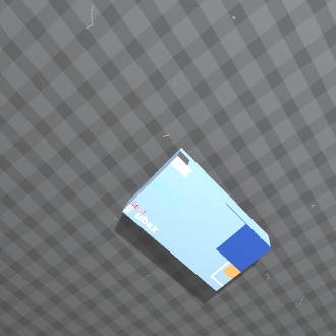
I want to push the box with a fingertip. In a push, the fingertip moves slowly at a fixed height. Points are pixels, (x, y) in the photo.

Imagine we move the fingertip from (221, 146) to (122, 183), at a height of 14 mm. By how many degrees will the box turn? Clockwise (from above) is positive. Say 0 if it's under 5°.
-36

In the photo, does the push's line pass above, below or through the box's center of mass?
Above it

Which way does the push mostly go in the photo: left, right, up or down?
left
